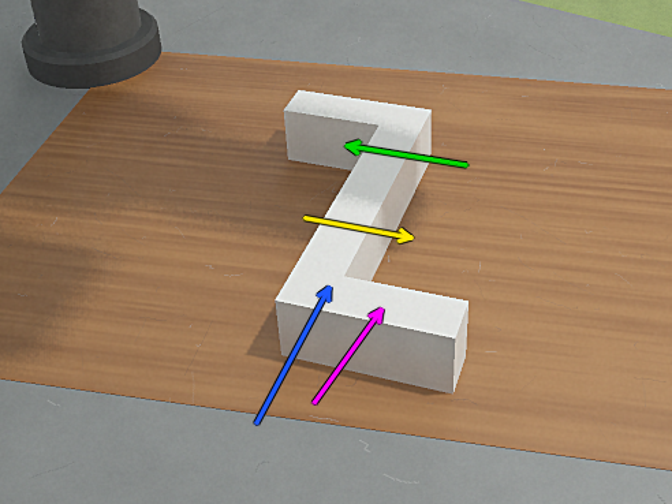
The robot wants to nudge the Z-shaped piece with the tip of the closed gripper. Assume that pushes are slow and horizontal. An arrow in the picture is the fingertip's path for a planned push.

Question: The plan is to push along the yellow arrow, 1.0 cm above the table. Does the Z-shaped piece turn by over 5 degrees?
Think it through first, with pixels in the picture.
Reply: The push goes from [305, 218] to [410, 237].
In the picture, it goes mostly right.
The center of mass is at [364, 219]. Projected to the push's height, it's at [364, 229].
The push's line passes through the center of mass.
Pushing right, through the center of mass, slides it with almost no turn.
Answer: No
